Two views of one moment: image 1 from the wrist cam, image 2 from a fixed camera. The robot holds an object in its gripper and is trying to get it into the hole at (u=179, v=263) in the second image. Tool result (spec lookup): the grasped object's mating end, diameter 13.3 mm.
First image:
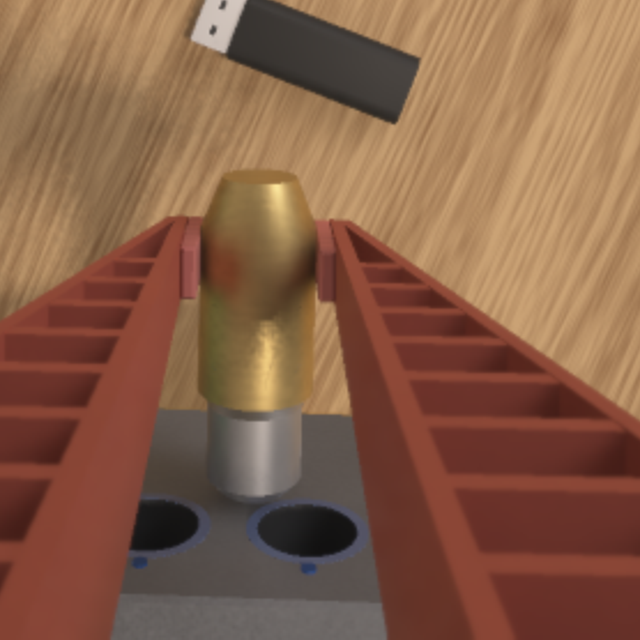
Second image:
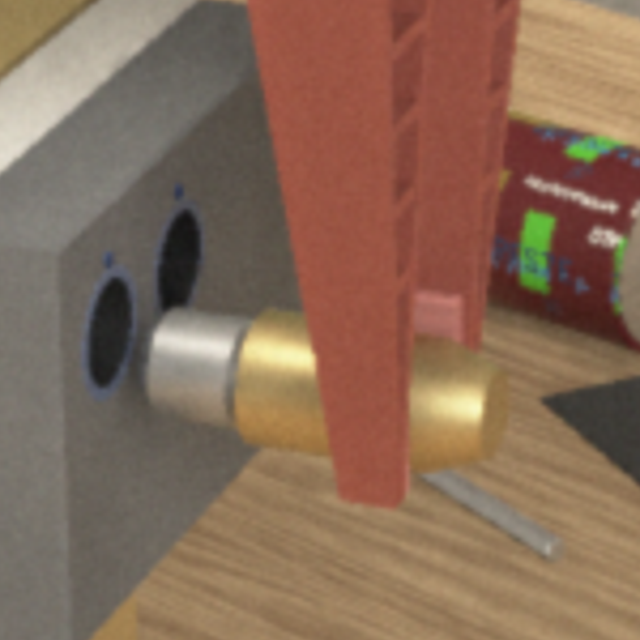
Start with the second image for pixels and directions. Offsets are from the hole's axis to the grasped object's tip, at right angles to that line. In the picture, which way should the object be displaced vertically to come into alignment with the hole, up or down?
Up

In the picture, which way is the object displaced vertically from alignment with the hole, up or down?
Down

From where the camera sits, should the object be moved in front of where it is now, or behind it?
behind

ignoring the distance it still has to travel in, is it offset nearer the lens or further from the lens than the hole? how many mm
nearer the lens, 9.3 mm
